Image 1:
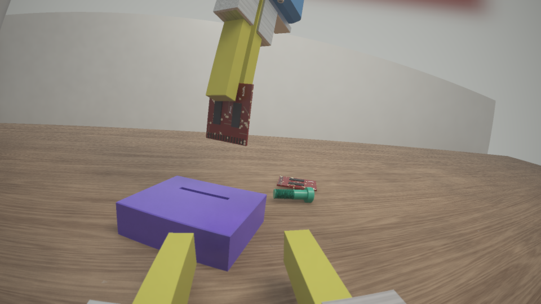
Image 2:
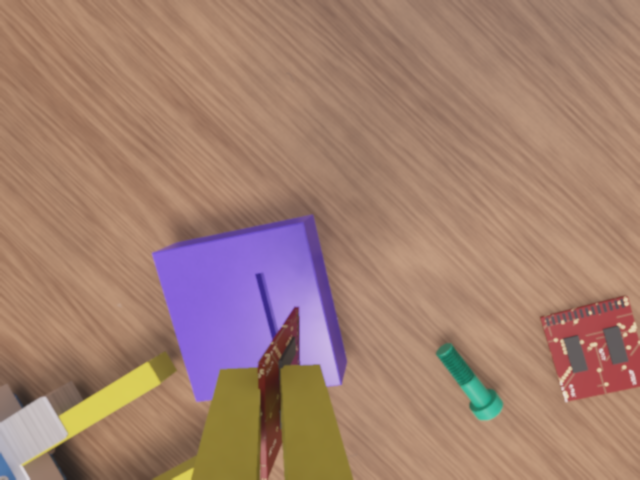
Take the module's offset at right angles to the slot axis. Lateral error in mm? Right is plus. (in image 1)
10.9 mm
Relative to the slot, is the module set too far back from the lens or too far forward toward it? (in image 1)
Too far back from the lens, 14.2 mm.
